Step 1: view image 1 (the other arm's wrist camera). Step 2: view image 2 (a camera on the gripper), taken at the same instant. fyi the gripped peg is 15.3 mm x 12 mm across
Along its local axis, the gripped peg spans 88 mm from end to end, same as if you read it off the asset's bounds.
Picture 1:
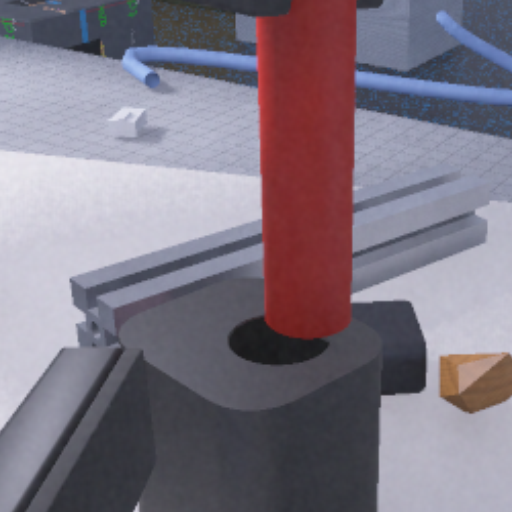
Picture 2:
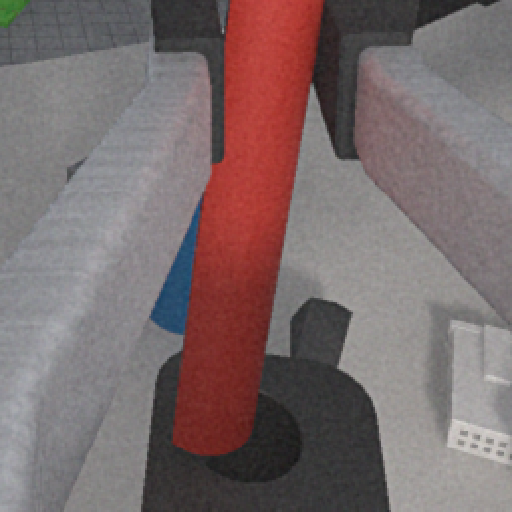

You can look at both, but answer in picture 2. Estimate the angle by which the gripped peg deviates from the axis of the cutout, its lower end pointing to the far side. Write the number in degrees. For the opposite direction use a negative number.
-1

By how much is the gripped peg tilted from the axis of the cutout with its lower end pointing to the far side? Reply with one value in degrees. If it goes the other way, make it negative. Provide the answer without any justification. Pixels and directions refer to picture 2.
-1

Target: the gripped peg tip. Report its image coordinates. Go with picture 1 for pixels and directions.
x=308, y=316

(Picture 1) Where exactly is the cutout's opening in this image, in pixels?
x=279, y=338

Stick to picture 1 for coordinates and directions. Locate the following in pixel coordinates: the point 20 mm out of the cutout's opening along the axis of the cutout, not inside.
x=276, y=232

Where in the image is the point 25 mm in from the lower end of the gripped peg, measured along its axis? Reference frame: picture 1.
x=307, y=184

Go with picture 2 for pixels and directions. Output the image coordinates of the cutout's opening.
x=244, y=431

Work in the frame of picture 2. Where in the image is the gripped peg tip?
x=203, y=413

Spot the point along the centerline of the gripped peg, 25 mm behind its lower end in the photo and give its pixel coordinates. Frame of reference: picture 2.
x=222, y=280

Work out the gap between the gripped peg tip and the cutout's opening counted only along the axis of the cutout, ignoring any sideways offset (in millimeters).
2 mm

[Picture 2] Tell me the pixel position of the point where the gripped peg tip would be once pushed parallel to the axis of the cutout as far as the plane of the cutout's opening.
x=201, y=423

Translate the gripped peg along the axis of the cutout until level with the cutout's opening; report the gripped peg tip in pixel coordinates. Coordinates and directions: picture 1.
x=308, y=326

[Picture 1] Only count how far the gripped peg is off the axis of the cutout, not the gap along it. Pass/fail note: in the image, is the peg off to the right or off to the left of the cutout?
Off to the right

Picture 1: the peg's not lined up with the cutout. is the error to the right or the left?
to the right
